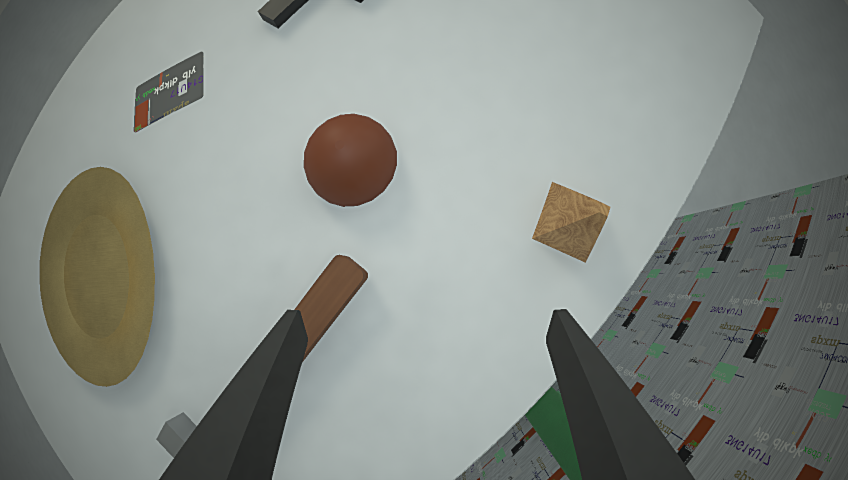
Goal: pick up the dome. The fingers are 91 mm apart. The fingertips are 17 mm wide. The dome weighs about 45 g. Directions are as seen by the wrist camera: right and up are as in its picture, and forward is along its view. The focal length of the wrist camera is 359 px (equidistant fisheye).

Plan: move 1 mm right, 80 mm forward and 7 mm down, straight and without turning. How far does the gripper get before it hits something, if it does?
All the way

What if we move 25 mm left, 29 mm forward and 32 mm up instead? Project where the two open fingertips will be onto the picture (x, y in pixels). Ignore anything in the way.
[272, 238] and [474, 238]

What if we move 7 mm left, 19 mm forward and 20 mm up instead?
[300, 267] and [519, 267]
